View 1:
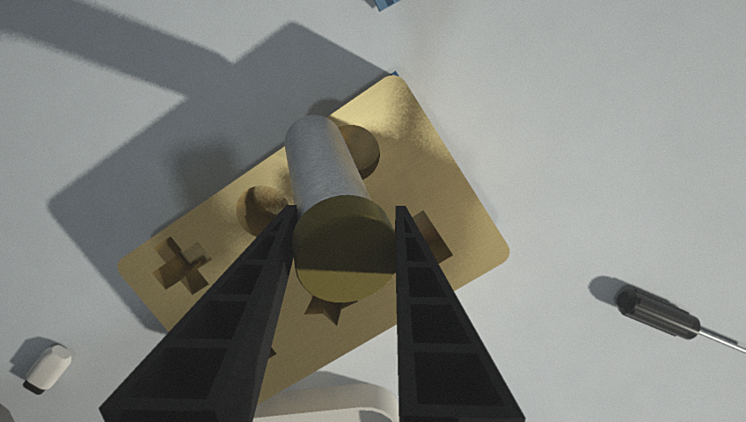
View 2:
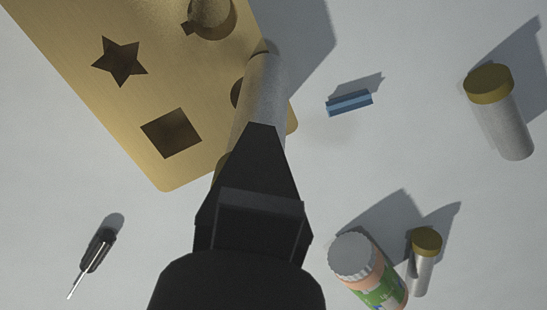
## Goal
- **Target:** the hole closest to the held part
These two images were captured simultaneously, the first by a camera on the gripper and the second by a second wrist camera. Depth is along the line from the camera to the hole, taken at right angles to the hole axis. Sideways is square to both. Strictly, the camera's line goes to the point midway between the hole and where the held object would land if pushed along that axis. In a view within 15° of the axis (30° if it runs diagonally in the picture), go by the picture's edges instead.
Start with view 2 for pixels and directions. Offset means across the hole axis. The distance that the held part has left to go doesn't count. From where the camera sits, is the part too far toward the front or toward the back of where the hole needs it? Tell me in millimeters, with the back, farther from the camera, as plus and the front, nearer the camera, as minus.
-11 mm
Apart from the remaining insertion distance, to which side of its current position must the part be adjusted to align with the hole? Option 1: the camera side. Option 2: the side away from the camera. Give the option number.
2
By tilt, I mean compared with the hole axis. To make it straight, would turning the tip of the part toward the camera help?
No
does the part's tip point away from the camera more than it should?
no
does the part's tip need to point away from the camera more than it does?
yes
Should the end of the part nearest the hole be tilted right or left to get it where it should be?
left
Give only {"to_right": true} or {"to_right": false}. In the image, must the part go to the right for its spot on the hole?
{"to_right": false}
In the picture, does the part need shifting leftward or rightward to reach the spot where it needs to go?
It needs shifting leftward.
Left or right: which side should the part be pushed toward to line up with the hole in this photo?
left
